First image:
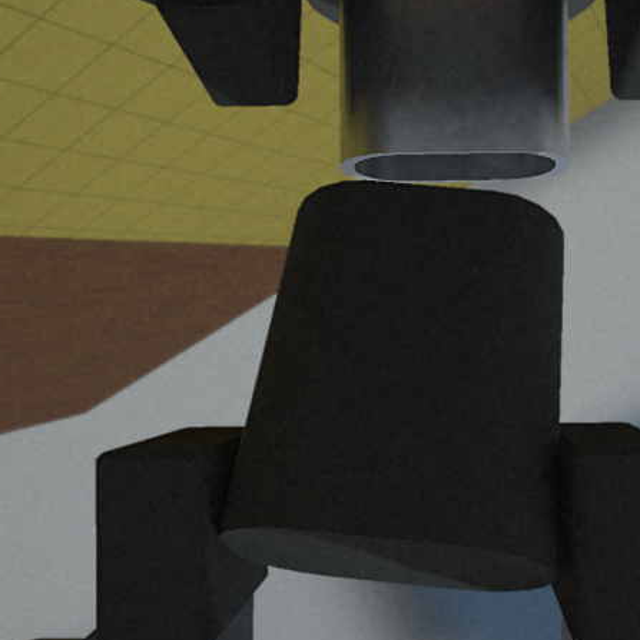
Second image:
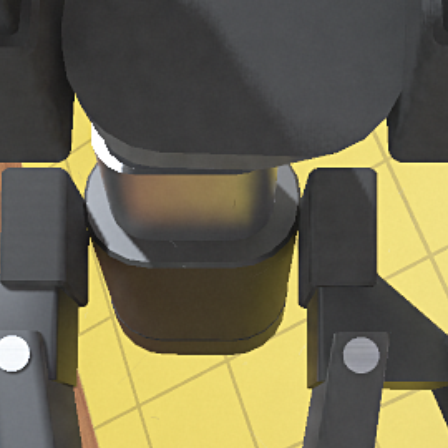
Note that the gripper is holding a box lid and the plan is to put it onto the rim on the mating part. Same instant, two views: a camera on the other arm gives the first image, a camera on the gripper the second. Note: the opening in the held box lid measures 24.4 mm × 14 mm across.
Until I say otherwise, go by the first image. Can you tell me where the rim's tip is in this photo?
x=454, y=168

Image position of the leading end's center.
x=430, y=237

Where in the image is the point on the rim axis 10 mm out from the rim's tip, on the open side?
x=456, y=264

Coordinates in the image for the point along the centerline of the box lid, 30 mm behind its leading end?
x=392, y=526

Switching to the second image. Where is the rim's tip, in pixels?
x=186, y=127

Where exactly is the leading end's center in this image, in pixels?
x=206, y=92

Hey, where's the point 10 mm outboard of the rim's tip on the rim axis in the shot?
x=182, y=77

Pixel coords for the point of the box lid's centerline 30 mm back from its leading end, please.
x=234, y=48

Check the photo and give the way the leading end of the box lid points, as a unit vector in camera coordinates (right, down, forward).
[-0.08, -0.22, 0.97]

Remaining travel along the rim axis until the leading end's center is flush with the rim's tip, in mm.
7 mm

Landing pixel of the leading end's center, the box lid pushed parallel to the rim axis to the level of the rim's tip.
x=207, y=127

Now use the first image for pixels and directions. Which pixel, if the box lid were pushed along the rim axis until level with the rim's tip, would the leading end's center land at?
x=429, y=168

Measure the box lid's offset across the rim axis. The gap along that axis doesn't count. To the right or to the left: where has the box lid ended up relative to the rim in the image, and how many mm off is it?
To the left, 3 mm

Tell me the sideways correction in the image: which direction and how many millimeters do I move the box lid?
Right, 3 mm

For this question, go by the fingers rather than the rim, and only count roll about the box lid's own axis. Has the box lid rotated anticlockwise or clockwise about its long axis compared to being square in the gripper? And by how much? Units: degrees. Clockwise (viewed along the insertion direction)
Clockwise, 1°

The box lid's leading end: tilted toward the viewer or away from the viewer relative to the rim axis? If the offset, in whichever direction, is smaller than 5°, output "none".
Away

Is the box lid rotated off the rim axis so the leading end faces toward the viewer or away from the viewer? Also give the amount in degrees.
Away, 28°

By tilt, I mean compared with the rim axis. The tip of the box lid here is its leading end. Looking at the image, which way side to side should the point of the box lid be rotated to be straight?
Left

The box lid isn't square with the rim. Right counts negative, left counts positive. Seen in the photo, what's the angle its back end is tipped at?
6°

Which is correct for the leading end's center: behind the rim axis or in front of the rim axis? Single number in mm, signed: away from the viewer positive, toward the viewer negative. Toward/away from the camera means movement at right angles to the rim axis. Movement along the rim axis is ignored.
0
